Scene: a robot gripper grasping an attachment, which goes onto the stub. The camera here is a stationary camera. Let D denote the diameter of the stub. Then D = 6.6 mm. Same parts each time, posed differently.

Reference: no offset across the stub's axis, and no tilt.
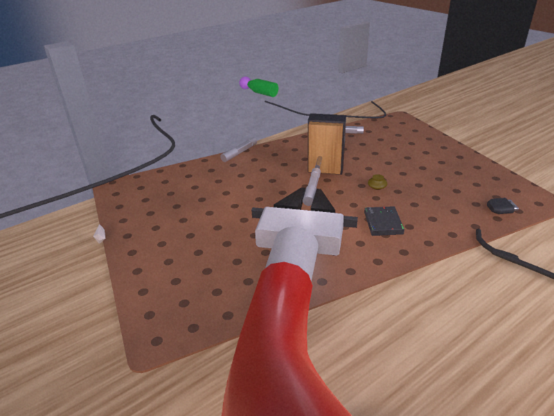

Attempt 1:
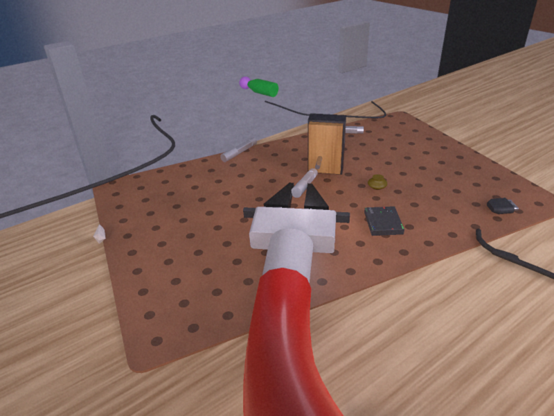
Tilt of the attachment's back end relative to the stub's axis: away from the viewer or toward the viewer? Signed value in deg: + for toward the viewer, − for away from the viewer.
8

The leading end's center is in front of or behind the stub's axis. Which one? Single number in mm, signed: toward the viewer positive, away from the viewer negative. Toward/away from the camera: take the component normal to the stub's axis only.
-1

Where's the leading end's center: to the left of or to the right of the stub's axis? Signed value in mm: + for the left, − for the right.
3
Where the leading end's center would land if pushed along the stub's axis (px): x=314, y=167
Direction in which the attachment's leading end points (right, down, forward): [0.36, -0.40, 0.84]
